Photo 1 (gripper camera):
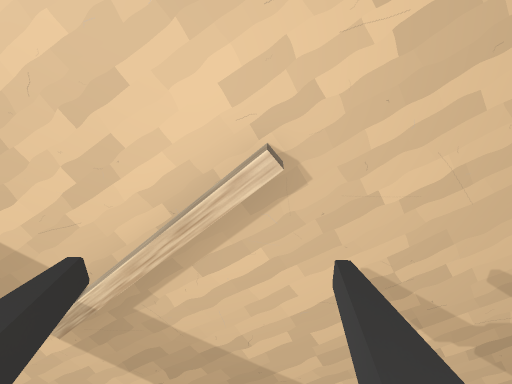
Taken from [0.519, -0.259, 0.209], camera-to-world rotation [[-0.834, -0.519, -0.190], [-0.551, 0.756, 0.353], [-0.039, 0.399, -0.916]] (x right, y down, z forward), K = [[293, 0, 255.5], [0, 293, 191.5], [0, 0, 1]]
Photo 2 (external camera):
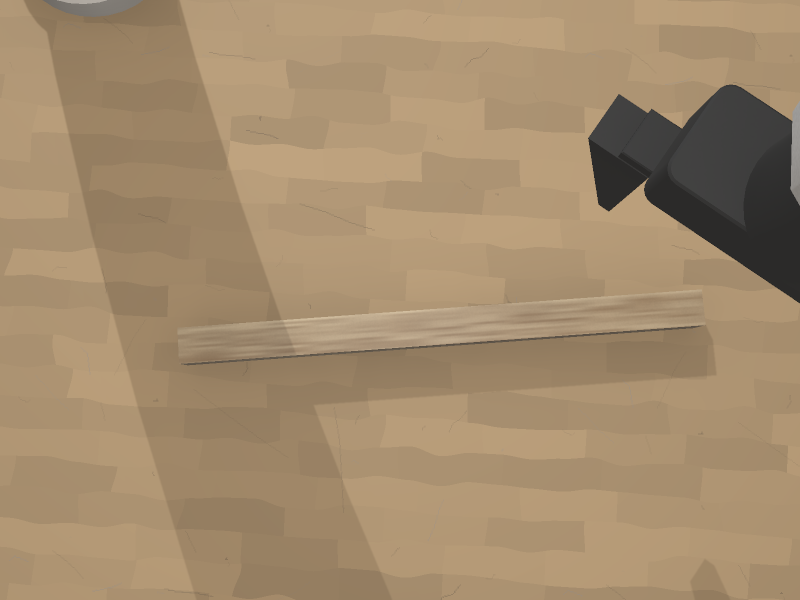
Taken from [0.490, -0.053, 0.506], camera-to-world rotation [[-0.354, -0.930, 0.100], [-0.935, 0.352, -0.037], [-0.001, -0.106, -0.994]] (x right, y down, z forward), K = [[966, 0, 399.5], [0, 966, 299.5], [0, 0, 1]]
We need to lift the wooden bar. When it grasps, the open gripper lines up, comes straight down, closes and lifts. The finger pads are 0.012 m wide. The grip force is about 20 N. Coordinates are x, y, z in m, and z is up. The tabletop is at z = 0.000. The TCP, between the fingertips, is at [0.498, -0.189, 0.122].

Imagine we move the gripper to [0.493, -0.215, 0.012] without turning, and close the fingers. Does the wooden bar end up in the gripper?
No.

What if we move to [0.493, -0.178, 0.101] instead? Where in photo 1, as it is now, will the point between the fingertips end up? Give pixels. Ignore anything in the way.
[214, 261]

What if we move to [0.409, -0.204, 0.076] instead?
[375, 275]

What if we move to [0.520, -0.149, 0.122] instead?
[111, 311]
